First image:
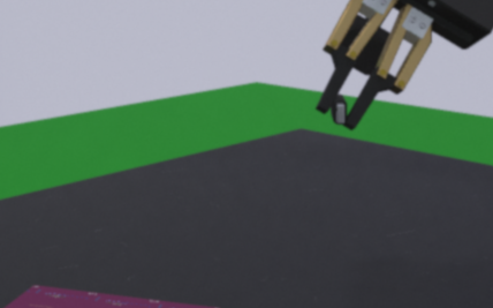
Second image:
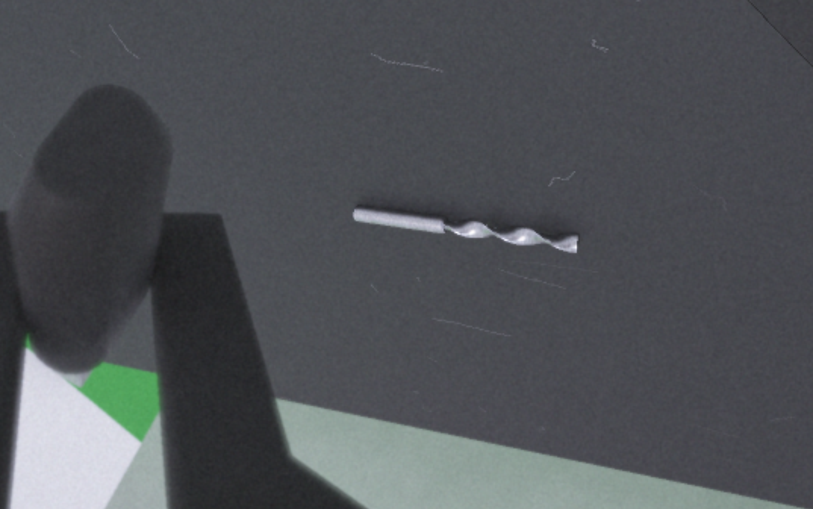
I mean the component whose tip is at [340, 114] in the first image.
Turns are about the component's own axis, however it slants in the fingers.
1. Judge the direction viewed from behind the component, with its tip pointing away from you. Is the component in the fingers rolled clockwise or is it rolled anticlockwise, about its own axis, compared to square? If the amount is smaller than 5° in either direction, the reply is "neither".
clockwise
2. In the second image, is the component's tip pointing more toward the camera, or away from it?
away
